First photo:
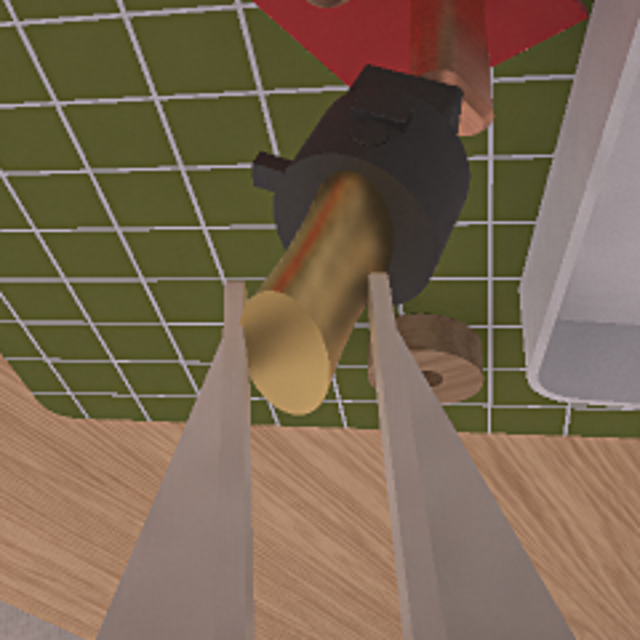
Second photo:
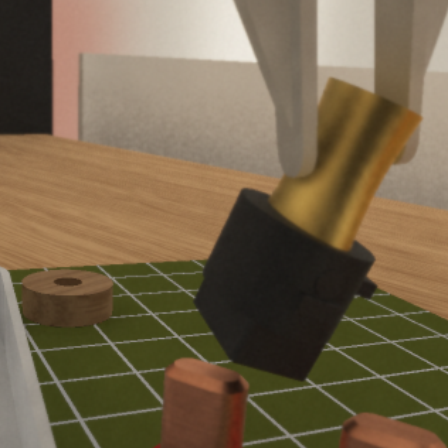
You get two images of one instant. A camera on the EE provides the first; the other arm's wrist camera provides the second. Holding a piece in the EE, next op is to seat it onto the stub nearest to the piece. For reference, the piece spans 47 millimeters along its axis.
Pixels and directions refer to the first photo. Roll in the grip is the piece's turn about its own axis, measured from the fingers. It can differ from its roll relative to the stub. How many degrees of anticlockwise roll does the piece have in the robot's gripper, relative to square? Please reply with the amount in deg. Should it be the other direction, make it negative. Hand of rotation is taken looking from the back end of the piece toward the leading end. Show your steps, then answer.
Across its leading end, its midline runs from (361, 121) to (456, 147)
Square in the fingers, that would run from (361, 123) to (456, 145)
So it's rolled about 3° clockwise
=> -3
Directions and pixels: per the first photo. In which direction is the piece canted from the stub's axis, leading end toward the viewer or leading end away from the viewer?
Away
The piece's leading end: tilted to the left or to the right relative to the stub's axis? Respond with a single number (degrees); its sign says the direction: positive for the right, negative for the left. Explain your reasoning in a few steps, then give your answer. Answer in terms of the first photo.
Leading end at (407, 133)
30 mm back along its center line: (336, 262)
If it were straight, that would be at (407, 293)
The difference has a component of 69.6 px to the left
At about 7.32 px/mm, that's 69.6 / 7.32 = 9.5 mm
Its back end leans asin(9.5 / 30) = 18° that way, so its leading end points to the right
=> 18
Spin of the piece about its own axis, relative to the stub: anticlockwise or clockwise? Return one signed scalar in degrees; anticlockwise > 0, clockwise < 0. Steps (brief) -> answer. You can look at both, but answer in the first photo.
Across its leading end, its midline runs from (361, 121) to (456, 147)
Matched to the stub, that would run from (370, 147) to (448, 119)
So it's rolled about 40° clockwise
=> -40
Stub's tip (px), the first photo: (452, 111)
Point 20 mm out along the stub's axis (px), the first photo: (456, 208)
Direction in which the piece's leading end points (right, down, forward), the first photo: [0.46, -0.59, 0.67]
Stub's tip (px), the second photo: (206, 369)
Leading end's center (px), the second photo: (245, 340)
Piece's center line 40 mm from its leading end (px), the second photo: (351, 138)
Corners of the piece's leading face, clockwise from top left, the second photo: (190, 300), (258, 321), (306, 383), (230, 362)
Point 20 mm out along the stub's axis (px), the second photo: (215, 265)
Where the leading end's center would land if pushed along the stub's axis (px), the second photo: (243, 367)
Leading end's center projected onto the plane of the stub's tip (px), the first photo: (407, 109)
